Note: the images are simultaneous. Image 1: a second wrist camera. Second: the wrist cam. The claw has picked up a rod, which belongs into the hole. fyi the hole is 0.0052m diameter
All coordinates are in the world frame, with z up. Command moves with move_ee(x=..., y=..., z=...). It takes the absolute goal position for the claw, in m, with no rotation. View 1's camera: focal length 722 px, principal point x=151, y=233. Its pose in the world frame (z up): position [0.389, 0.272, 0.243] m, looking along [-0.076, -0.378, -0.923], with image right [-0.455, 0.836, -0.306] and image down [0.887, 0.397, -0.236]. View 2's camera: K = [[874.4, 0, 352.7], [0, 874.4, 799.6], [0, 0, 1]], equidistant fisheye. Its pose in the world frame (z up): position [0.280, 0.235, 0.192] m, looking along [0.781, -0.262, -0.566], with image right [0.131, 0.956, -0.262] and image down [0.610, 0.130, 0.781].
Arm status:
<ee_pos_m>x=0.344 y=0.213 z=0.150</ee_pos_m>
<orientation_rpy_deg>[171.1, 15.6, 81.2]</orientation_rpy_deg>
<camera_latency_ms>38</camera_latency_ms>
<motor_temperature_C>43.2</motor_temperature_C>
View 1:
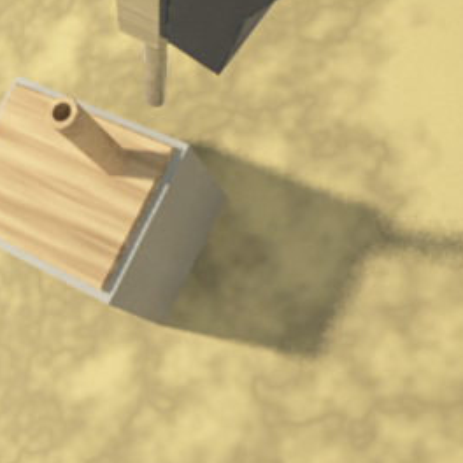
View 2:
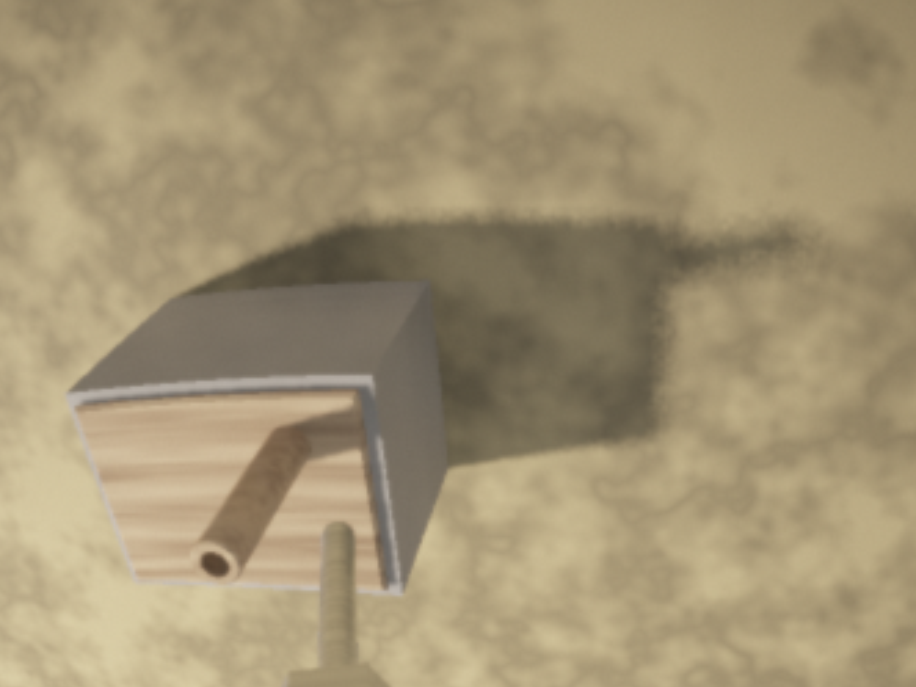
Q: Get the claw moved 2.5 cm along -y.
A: move_ee(x=0.344, y=0.188, z=0.150)

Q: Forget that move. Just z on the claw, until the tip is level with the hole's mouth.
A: move_ee(x=0.344, y=0.213, z=0.145)
